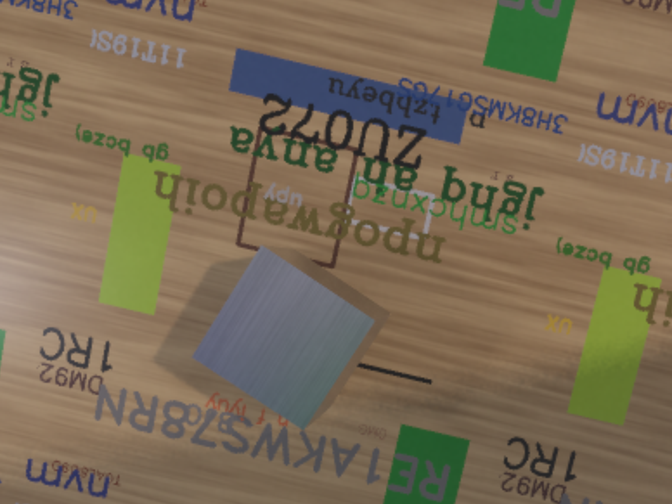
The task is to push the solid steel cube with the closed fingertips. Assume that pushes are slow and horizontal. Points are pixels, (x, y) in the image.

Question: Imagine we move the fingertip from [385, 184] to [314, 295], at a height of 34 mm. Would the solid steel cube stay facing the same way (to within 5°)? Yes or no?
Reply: Yes
